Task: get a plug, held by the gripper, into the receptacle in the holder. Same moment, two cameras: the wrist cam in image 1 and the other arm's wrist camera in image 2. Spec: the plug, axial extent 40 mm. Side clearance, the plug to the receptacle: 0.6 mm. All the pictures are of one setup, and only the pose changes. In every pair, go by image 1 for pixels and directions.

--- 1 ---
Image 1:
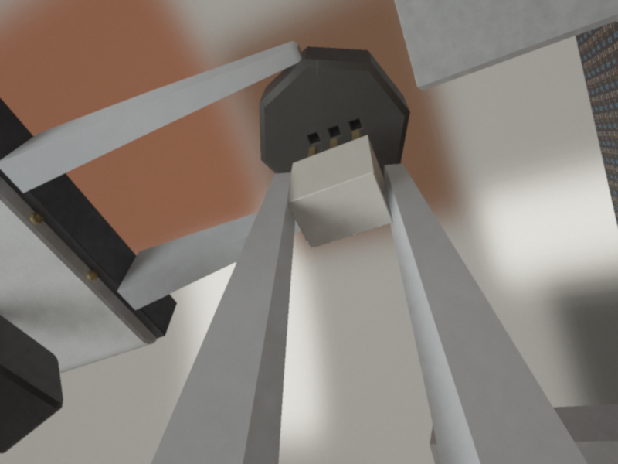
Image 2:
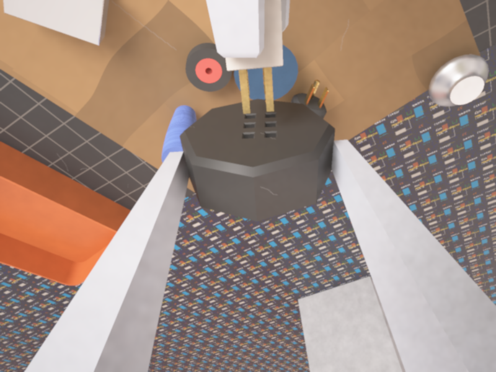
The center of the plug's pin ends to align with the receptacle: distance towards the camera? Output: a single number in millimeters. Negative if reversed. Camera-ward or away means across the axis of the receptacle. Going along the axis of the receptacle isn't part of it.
-0.4
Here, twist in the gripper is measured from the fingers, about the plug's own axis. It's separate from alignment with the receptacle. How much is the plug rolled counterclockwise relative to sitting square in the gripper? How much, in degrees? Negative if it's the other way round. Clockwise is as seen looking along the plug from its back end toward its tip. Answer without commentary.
18
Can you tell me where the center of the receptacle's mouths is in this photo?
[338, 141]
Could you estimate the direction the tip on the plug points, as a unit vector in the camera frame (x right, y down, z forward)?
[0.04, -0.58, 0.82]

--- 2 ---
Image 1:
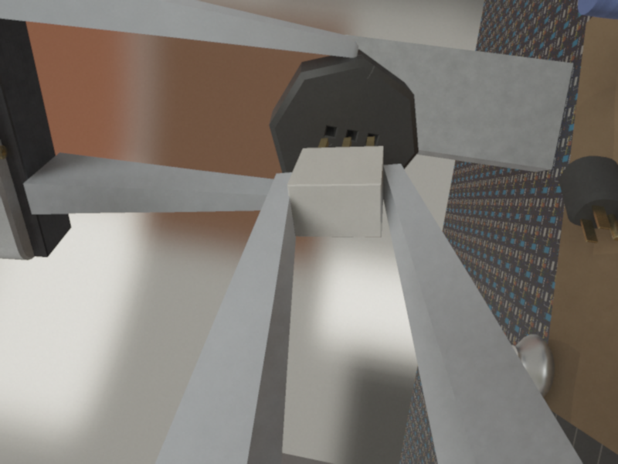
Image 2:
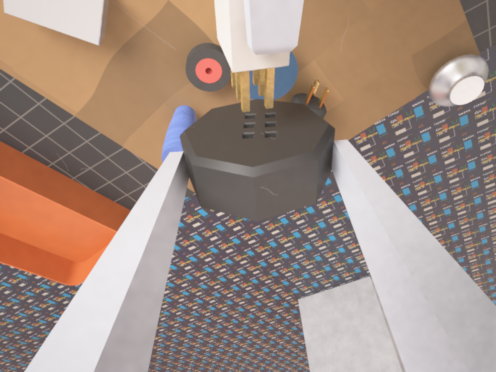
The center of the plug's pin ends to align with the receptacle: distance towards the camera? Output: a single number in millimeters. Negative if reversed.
-2.9
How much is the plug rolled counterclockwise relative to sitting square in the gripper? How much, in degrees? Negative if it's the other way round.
0
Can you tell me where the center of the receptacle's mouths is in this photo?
[349, 145]
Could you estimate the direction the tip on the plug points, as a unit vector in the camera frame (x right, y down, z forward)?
[0.15, -0.57, 0.81]
